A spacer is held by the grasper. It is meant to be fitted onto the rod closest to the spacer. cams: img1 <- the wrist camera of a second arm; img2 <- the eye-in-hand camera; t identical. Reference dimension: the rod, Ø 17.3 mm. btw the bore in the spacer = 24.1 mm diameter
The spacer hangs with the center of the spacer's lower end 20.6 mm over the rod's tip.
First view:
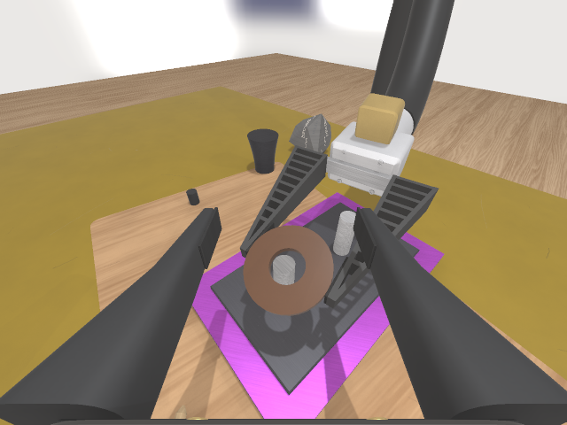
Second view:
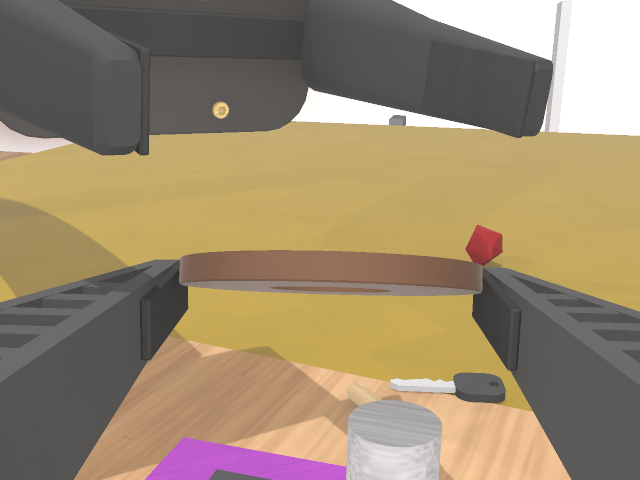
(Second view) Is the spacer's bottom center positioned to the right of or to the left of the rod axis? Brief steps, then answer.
Bottom at [330, 289], rod at [394, 422]
Gap along the axis ≈ 20.6 mm
Pushed straight on, it lands at [327, 385]
Its miss has a component of 68.4 px to the left
Scale that way ≈ 5.18 px/mm
Offset = 68.4 / 5.18 = 13.2 mm
=> Left

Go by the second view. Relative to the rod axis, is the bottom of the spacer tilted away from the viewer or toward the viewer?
Toward

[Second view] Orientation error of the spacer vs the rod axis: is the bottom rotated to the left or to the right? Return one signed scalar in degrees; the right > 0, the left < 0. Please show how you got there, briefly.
Bottom at [330, 289]
10 mm back along its center line: [331, 238]
If it were straight, that would be at [331, 240]
The difference has a component of 0.8 px to the left
At about 5.14 px/mm, that's 0.8 / 5.14 = 0.2 mm
Its tail end leans asin(0.2 / 10) = 1° that way, so its bottom points to the right
=> +1

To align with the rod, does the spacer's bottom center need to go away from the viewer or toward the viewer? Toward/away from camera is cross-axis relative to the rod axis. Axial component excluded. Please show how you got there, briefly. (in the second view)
The second view: bottom at [330, 289], rod at [394, 422]
The first view: bottom at [288, 268], rod at [284, 263]
Let g be the gap along the axis, d the offset away from the second view's camera, and s the offset to the right in the second view
s ≈ -13.2 mm
In the second view it looks 24.2 mm out along the axis: 0.88 g + 0.48 d + 0.03 s = 24.2
In the first view it looks -2.8 mm out along the axis: 0.6 g - 0.65 d + 0.47 s = -2.8
Solving: g = 20.5 mm, d = 13.7 mm
=> Toward
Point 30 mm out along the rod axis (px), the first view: [284, 237]
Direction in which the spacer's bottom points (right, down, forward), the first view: [0.18, 0.49, 0.85]
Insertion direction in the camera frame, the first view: [-0.02, 0.74, 0.67]
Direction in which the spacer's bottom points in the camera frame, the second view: [-0.03, 0.99, -0.11]
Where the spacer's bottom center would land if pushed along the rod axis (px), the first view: [287, 285]
